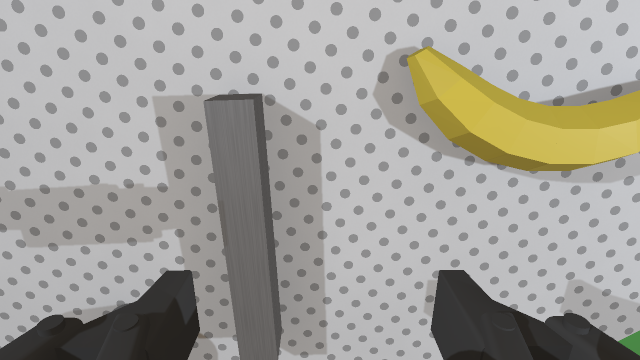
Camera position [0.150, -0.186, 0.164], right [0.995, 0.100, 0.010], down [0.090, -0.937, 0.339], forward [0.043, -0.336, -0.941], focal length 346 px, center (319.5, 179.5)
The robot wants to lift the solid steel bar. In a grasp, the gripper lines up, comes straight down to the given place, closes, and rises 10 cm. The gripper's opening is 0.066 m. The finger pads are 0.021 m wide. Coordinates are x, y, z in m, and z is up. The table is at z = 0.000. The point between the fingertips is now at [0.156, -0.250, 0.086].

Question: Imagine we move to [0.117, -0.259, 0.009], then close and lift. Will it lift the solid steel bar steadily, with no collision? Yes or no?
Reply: Yes
